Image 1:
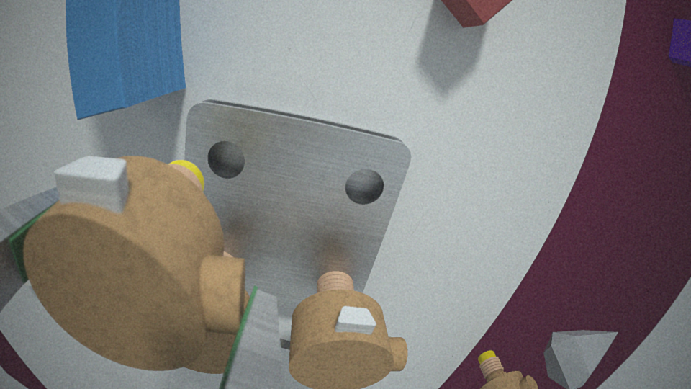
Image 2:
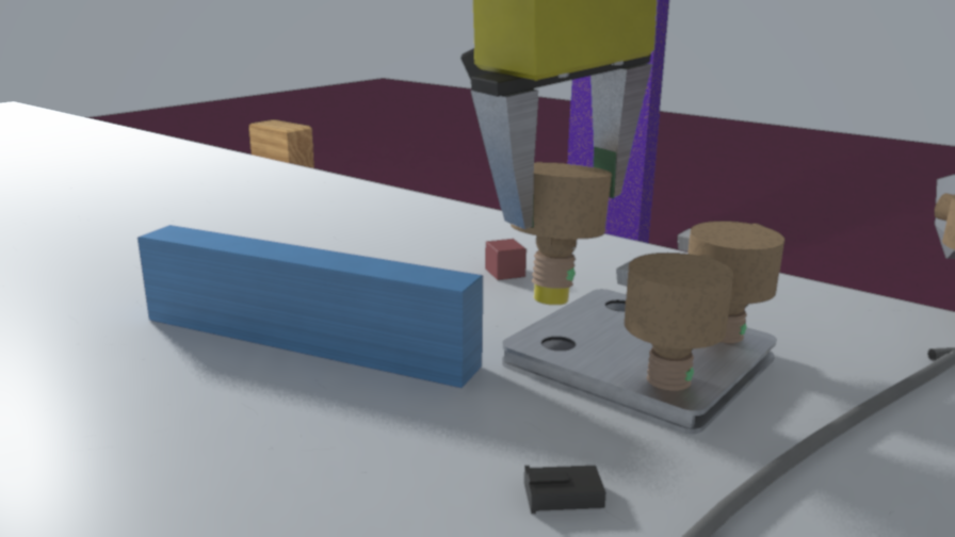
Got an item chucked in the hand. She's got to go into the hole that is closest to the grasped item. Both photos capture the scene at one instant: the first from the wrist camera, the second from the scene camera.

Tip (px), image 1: (183, 180)
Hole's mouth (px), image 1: (225, 160)
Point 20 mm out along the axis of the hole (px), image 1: (211, 178)
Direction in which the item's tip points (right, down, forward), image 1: [-0.19, -0.44, 0.87]
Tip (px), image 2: (550, 300)
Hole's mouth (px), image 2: (558, 343)
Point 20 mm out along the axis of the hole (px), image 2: (560, 306)
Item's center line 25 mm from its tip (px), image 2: (555, 250)
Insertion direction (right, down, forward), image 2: [-0.01, 0.94, 0.35]
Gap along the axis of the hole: 26.4 mm
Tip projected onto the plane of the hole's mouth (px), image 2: (548, 349)
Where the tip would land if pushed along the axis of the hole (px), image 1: (207, 156)

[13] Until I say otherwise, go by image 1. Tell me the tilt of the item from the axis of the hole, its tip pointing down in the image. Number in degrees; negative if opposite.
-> -0.7

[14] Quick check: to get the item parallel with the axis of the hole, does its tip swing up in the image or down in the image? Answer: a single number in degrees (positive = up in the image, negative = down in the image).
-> -0.7

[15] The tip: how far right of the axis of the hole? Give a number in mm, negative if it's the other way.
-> -8.7

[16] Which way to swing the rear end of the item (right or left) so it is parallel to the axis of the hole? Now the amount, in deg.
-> 6.1° left

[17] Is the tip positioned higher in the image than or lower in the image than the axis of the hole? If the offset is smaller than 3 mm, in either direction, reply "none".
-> none

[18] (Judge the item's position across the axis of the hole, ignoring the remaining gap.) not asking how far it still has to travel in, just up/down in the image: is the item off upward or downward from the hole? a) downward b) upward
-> b
